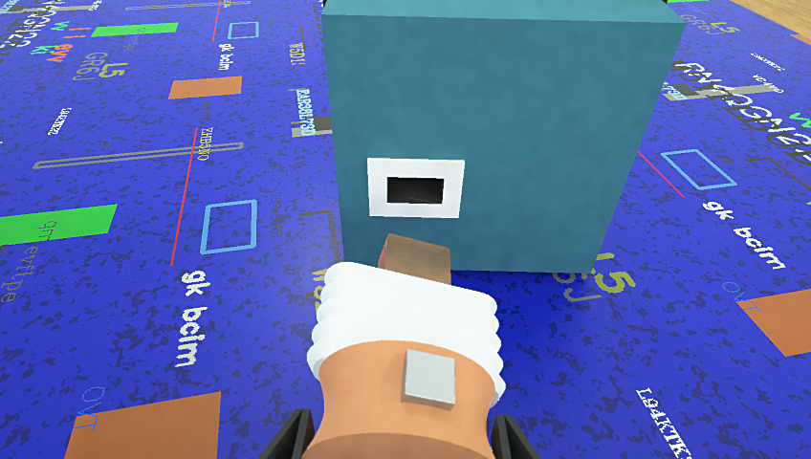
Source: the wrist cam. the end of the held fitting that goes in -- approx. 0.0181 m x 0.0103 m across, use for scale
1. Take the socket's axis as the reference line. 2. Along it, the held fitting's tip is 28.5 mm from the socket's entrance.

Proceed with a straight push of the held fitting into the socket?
No. Roll the held fitting 15° anticlockwise, as seen from its rear end. Then guide it straight in.
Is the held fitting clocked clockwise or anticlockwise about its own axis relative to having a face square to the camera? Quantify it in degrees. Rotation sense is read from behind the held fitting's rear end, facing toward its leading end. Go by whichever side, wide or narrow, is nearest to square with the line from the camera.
clockwise, 15°
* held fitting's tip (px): (414, 252)
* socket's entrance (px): (415, 190)
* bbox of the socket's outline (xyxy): [386, 176, 444, 204]
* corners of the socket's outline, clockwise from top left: (386, 176), (444, 178), (442, 204), (386, 202)
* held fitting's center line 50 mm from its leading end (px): (405, 417)
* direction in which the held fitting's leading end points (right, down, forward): [0.05, -0.67, 0.74]
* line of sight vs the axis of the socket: 38°
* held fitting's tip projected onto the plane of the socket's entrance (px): (414, 191)
